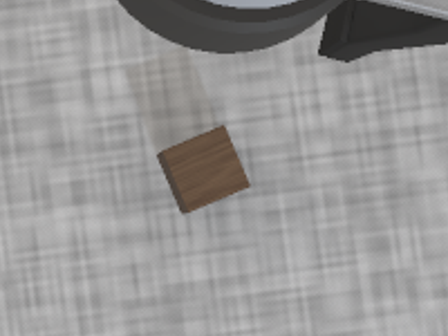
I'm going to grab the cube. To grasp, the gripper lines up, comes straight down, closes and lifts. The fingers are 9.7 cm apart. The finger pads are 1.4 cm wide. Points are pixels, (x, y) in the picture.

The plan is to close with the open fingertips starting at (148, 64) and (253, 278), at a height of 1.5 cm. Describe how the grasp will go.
It's held firmly, and lifts cleanly.
